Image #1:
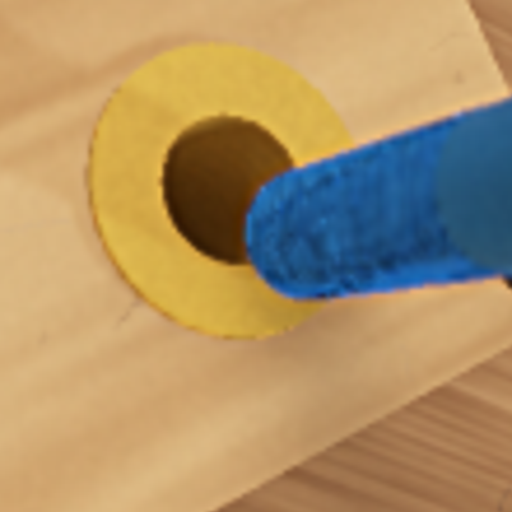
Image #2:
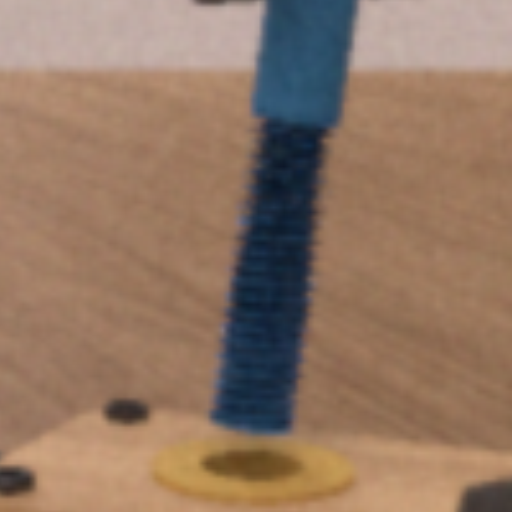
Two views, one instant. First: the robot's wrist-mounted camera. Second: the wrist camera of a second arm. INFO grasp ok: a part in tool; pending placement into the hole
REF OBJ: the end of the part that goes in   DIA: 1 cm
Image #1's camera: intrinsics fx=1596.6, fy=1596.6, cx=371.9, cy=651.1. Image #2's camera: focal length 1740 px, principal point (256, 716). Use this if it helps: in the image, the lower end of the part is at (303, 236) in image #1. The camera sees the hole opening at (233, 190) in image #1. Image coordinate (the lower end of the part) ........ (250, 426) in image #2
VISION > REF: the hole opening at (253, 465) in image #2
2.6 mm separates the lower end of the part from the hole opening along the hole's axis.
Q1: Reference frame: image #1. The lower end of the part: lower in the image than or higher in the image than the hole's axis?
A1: Lower

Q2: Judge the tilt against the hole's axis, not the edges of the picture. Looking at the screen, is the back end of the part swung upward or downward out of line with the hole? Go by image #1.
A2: downward

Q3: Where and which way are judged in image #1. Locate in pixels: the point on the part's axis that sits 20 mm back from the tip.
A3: (415, 210)

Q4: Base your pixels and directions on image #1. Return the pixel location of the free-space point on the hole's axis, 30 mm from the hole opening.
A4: (400, 61)

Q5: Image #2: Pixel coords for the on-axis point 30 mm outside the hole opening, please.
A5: (263, 179)

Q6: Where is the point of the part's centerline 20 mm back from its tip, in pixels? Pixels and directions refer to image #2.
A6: (277, 243)

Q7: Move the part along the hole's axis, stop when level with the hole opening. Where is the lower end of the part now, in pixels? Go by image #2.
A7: (250, 449)

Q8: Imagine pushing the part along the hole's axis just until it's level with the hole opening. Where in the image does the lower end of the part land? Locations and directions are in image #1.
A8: (290, 244)
